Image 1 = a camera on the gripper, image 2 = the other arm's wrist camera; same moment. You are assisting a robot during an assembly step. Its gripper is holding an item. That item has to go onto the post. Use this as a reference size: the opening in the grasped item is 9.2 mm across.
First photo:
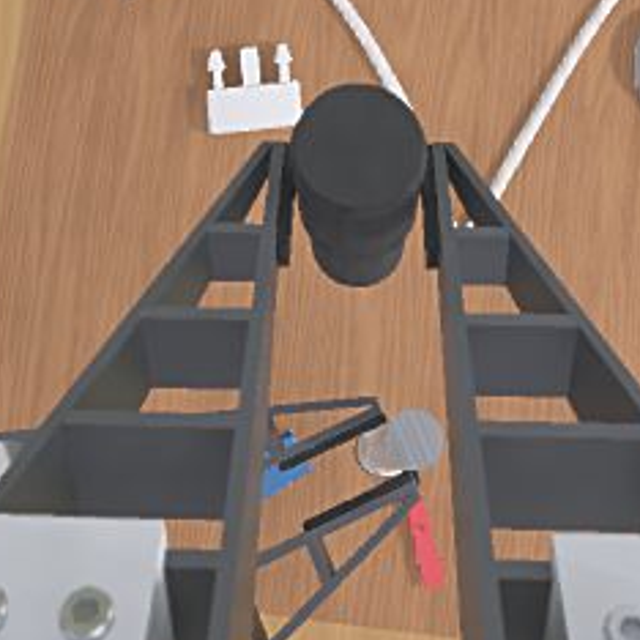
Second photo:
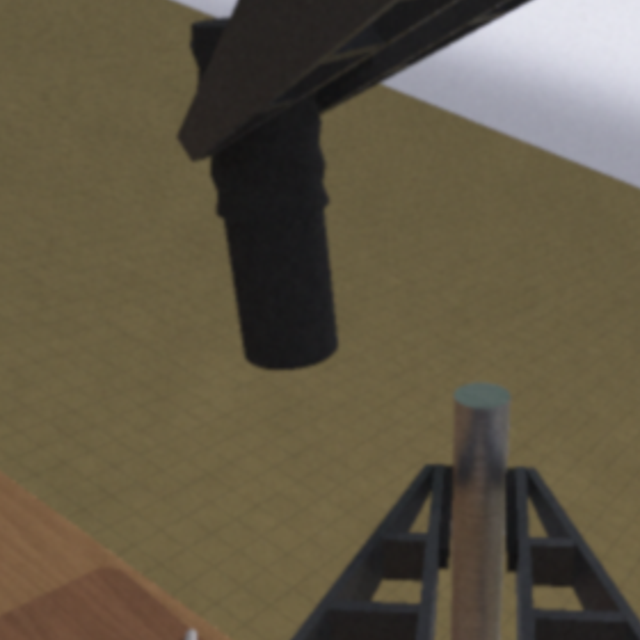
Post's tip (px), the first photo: (414, 439)
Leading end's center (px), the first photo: (357, 240)
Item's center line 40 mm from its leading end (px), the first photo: (357, 164)
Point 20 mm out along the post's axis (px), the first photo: (427, 435)
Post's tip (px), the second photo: (482, 395)
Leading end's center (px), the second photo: (291, 350)
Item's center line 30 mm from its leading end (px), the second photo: (266, 156)
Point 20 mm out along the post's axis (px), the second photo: (485, 268)
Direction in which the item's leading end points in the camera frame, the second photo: [0.06, 0.90, 0.43]
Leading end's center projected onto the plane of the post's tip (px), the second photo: (293, 377)
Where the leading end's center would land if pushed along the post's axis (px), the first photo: (356, 246)
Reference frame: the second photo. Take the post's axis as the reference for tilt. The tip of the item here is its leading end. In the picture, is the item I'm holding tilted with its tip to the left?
No
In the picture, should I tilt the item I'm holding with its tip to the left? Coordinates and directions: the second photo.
Yes
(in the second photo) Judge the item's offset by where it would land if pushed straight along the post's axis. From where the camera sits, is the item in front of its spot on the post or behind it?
behind
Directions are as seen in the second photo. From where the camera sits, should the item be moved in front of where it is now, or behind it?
in front
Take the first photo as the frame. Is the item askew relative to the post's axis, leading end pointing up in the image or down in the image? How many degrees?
Down, 3°
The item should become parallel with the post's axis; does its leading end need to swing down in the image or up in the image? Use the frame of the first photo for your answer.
Up
